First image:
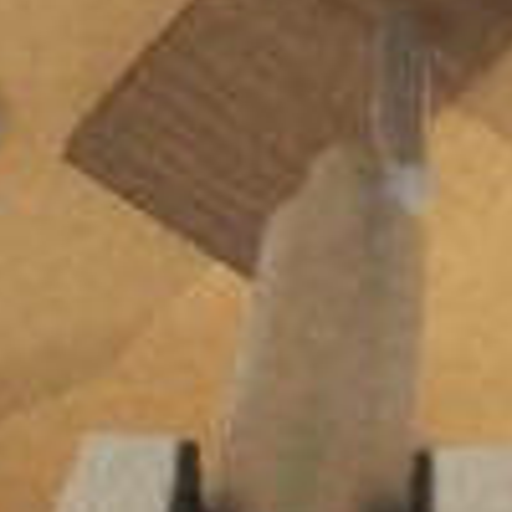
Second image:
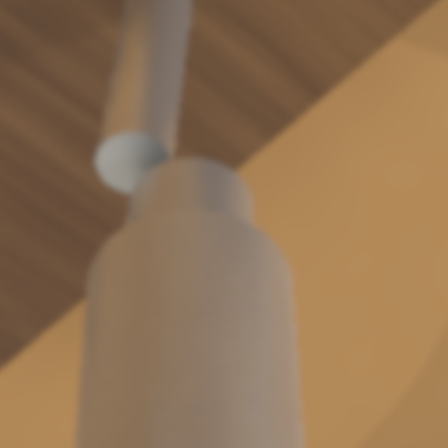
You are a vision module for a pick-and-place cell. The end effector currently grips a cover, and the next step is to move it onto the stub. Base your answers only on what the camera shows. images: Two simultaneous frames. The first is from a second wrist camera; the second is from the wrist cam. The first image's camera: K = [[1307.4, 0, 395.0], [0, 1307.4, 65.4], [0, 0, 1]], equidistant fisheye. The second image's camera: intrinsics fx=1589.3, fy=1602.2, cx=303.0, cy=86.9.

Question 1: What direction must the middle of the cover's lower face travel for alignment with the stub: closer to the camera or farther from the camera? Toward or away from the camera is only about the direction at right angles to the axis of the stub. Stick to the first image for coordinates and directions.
farther
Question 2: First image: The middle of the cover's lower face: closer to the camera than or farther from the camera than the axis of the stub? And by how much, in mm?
closer, 2.5 mm
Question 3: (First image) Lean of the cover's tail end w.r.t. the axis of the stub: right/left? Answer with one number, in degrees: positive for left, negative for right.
3
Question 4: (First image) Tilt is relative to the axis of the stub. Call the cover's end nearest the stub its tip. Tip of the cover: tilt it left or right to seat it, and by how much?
Left by 3°
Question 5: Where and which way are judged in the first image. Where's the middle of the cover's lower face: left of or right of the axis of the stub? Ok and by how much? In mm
left, 5.4 mm
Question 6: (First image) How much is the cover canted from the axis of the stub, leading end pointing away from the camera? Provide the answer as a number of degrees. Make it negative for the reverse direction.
0
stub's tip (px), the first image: [403, 188]
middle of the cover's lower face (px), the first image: [355, 184]
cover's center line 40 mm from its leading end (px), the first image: [317, 458]
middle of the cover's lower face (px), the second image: [190, 206]
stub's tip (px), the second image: [134, 163]
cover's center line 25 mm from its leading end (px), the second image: [189, 409]
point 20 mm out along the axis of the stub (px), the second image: [111, 314]
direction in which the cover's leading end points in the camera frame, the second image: [-0.05, -0.57, 0.82]
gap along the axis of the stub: 2.5 mm
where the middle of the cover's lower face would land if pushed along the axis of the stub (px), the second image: [192, 188]
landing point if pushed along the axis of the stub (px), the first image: [356, 170]
